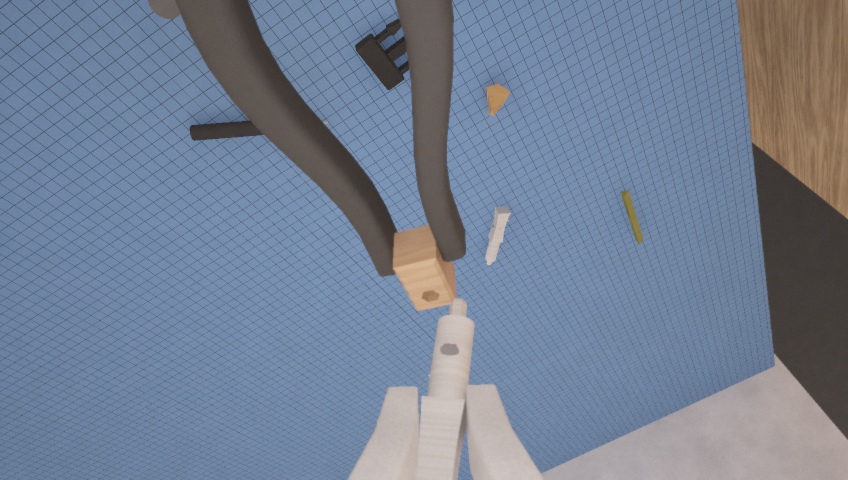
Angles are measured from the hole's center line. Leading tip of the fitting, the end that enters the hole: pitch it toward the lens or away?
Away

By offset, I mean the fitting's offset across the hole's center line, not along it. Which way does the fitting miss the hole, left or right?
right

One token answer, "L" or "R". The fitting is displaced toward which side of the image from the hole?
R

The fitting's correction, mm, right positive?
-8.7 mm

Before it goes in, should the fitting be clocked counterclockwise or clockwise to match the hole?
counterclockwise

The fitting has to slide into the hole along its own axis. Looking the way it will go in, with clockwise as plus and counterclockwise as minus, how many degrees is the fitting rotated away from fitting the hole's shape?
+10°

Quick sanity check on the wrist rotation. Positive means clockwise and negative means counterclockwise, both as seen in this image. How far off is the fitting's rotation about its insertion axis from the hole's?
10°

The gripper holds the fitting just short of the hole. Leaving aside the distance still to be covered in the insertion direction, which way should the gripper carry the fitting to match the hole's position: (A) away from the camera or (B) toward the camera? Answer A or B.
A

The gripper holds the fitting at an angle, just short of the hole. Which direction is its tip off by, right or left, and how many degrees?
Right, 9 degrees
